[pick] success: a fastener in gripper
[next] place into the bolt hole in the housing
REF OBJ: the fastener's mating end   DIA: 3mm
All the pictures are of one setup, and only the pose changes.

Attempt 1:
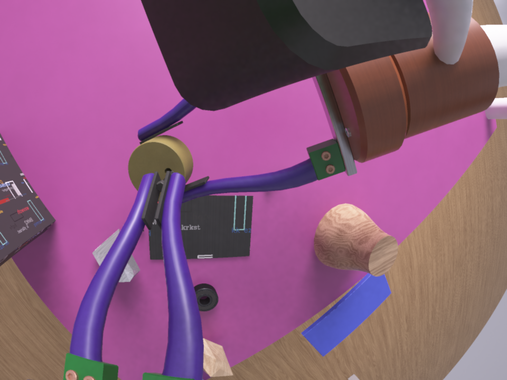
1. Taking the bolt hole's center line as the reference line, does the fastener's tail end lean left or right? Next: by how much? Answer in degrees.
2° right
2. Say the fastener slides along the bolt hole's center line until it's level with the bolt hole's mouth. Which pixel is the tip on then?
(173, 172)
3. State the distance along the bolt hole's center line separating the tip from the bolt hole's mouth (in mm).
2.0

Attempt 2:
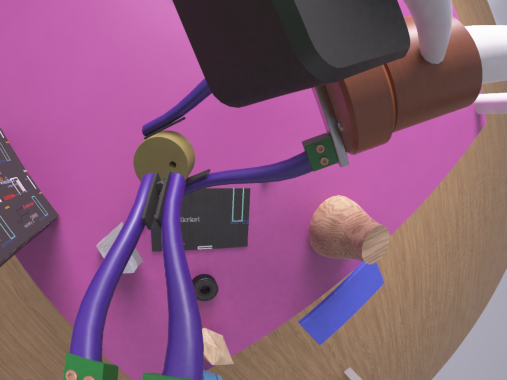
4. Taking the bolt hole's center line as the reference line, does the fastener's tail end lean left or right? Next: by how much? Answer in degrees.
0°
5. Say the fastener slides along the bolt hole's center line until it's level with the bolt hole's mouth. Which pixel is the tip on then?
(177, 167)
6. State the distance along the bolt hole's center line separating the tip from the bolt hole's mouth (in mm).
11.3

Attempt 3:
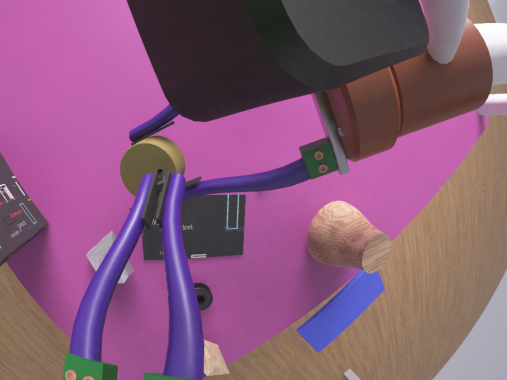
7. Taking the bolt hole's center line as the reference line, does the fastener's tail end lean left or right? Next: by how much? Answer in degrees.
17° right
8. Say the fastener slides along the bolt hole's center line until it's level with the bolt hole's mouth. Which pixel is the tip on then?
(163, 173)
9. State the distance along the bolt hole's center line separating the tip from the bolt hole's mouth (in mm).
0.5

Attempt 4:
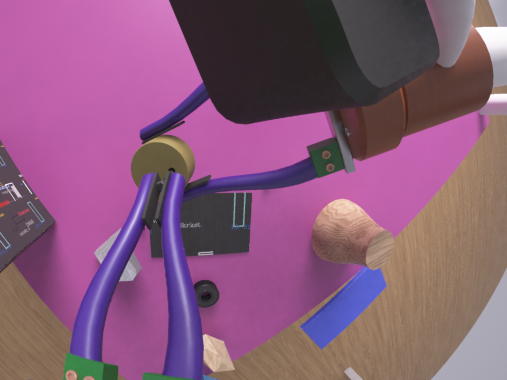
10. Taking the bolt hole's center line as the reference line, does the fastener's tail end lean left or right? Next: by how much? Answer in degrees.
1° right
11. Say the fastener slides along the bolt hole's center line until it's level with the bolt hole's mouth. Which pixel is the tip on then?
(173, 171)
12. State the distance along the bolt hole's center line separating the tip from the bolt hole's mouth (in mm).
3.9

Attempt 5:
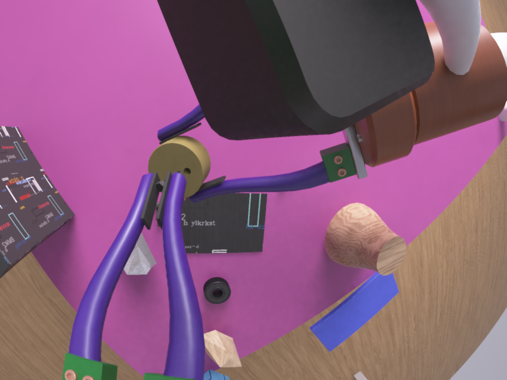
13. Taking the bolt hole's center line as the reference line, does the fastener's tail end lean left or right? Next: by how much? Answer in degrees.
12° left
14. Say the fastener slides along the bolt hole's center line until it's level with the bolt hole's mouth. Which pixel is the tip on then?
(186, 166)
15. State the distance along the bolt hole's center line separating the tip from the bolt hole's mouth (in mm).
10.9
